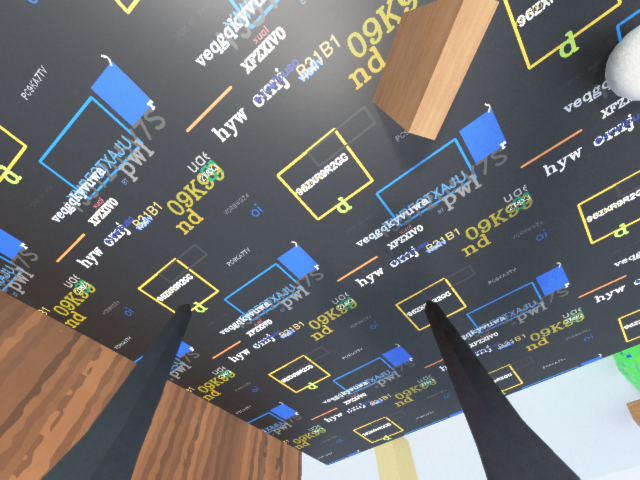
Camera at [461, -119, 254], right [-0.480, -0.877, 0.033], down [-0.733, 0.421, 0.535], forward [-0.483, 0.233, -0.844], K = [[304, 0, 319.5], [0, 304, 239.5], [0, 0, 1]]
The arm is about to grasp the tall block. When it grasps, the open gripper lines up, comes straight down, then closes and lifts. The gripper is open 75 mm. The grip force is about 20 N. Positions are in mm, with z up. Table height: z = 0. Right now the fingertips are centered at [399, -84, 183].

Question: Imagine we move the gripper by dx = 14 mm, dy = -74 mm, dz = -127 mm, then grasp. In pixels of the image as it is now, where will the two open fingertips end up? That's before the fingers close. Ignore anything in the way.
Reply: [343, 91] and [467, 92]

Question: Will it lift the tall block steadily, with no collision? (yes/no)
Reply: yes

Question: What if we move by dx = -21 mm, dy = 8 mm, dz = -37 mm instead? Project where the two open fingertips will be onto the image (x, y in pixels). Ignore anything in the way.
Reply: [235, 285] and [397, 283]

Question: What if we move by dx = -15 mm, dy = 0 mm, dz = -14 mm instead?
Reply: [229, 306] and [425, 303]

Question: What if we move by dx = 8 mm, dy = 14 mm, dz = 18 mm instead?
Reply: [104, 357] and [387, 352]

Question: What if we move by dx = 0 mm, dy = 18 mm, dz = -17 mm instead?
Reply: [169, 292] and [367, 290]

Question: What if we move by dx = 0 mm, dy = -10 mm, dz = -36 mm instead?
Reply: [238, 235] and [419, 234]

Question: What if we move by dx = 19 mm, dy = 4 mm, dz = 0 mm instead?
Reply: [133, 272] and [391, 269]

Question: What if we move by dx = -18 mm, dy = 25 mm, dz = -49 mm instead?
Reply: [208, 276] and [358, 275]
